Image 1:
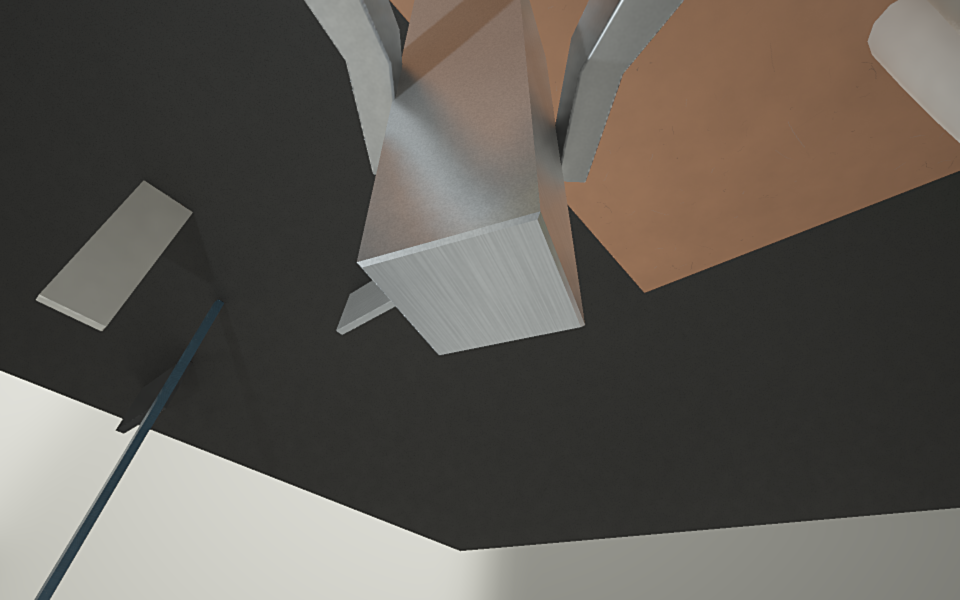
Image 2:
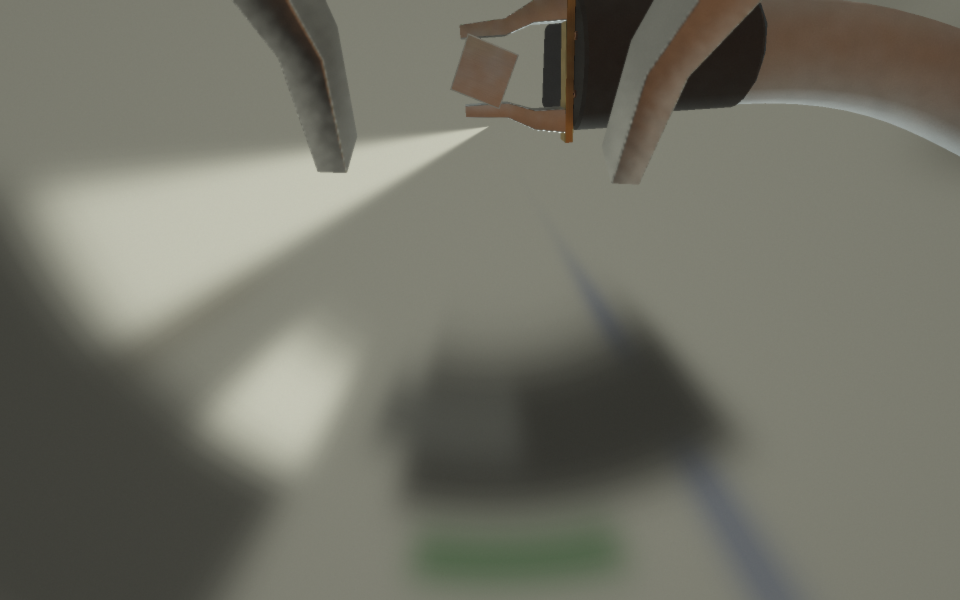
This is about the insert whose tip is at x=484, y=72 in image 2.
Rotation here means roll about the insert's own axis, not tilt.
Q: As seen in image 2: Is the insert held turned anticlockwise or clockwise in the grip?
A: clockwise
